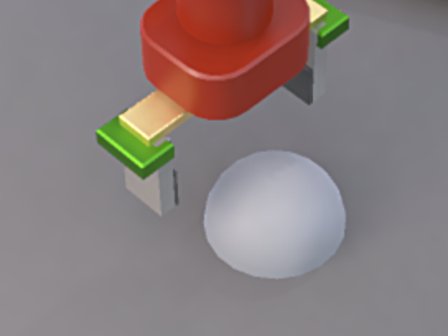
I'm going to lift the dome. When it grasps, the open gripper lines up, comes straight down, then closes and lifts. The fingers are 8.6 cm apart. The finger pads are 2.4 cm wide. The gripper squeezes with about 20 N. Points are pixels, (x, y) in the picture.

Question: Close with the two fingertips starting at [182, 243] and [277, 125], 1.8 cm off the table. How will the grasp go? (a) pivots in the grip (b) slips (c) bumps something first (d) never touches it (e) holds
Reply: b
